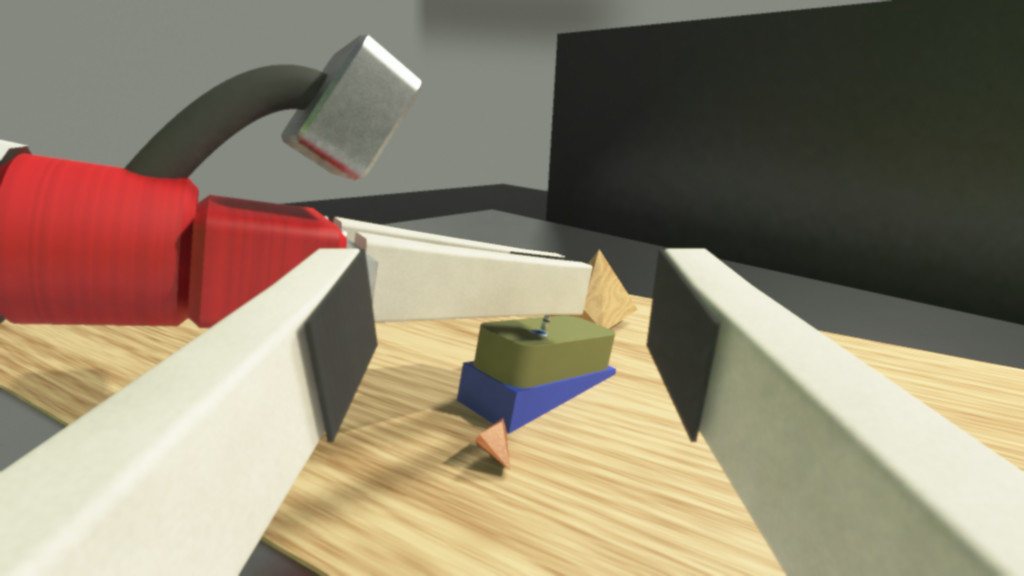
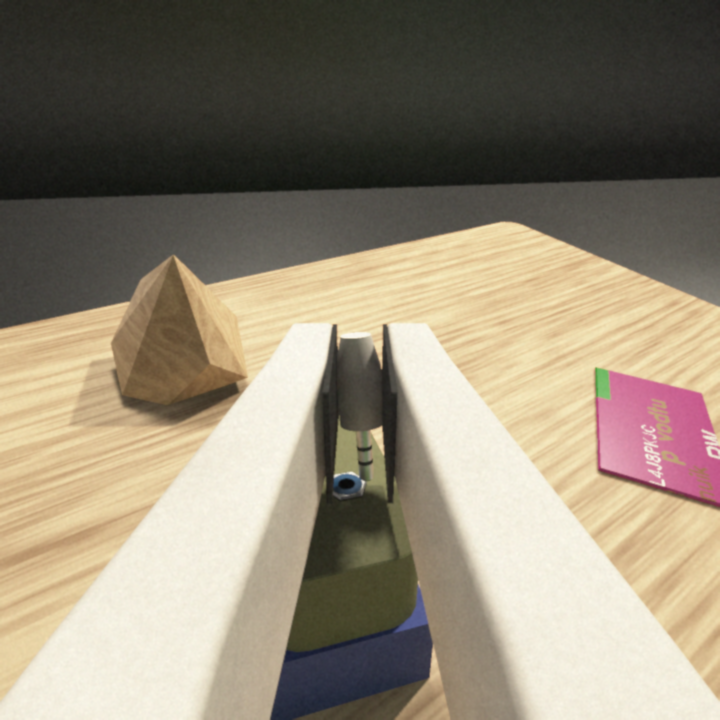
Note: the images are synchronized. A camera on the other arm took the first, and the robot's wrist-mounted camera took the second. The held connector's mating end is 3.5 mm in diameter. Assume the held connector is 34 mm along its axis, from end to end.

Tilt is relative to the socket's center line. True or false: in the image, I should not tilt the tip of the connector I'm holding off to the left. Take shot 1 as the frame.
True
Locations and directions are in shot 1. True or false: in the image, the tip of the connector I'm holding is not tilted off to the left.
False
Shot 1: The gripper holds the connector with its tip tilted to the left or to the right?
The tip is tilted to the left.
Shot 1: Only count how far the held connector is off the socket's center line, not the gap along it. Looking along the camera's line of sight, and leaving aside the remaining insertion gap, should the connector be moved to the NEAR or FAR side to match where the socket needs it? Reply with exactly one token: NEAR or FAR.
FAR
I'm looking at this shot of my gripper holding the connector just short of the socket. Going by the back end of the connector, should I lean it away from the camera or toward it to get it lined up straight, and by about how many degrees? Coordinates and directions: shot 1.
Toward the camera, 10.7°
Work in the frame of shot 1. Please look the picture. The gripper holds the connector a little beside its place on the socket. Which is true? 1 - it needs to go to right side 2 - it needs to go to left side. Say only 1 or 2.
2
